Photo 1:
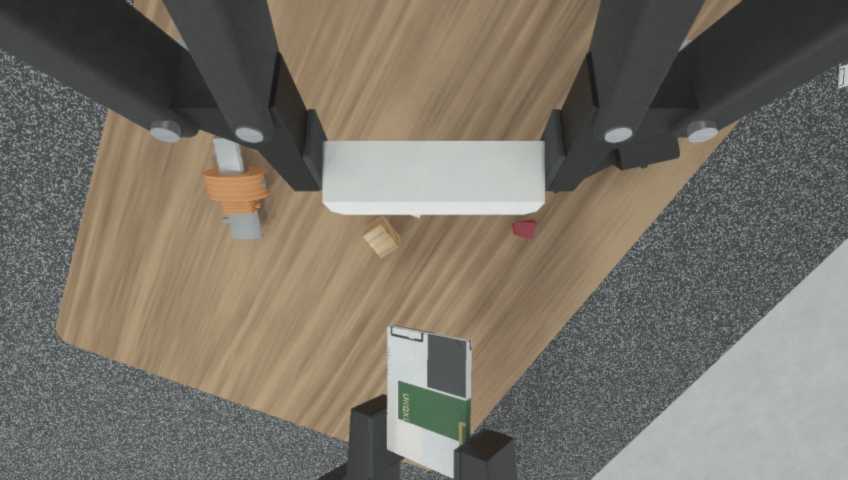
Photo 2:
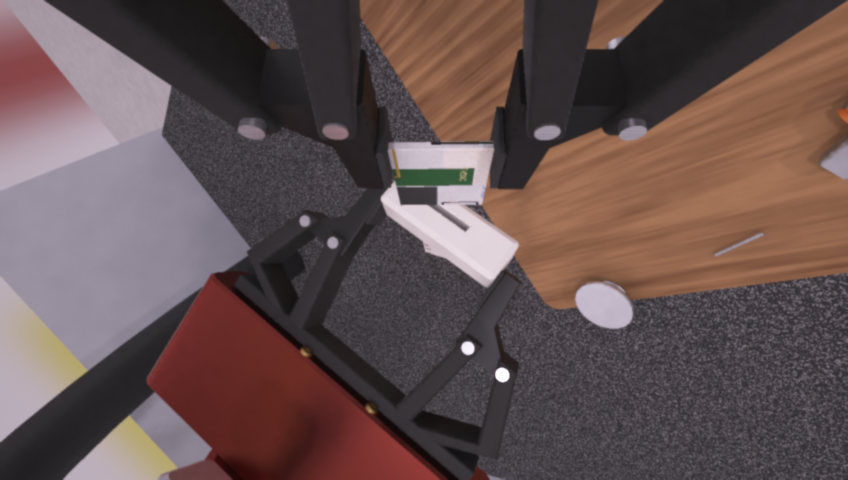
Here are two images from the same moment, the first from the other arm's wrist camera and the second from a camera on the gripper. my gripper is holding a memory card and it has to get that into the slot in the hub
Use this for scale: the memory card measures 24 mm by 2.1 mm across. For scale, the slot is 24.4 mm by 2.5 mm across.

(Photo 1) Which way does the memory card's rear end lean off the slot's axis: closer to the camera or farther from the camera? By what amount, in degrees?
farther, 1°
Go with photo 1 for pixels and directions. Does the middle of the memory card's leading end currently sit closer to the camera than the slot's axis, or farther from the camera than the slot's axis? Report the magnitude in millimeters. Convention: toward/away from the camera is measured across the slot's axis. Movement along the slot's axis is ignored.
closer, 7 mm
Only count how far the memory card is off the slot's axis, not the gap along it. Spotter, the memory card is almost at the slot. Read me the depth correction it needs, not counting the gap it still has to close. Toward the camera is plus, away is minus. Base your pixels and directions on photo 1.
-7 mm
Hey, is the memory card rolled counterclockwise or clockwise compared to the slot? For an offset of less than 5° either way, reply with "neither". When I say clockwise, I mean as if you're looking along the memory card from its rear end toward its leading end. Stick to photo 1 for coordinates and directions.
counterclockwise
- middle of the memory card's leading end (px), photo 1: (426, 332)
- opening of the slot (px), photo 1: (450, 213)
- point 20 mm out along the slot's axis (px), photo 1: (450, 292)
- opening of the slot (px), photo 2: (440, 209)
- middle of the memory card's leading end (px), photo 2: (441, 201)
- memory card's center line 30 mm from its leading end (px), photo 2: (440, 149)
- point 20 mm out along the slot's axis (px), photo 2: (439, 186)
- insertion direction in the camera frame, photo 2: [0.04, 0.30, 0.95]
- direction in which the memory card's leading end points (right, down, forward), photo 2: [0.02, 0.31, 0.95]
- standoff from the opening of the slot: 29 mm
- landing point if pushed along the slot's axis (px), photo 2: (442, 232)
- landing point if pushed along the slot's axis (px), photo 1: (426, 211)
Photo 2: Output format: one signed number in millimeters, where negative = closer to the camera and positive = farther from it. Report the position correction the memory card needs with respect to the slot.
9
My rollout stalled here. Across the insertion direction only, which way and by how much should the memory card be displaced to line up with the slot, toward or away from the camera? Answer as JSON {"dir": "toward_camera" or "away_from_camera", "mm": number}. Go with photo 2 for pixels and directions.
{"dir": "away_from_camera", "mm": 9}
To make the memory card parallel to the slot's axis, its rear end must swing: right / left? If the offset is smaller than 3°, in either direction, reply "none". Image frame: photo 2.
none
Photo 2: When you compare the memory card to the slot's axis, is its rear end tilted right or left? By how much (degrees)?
right, 1°
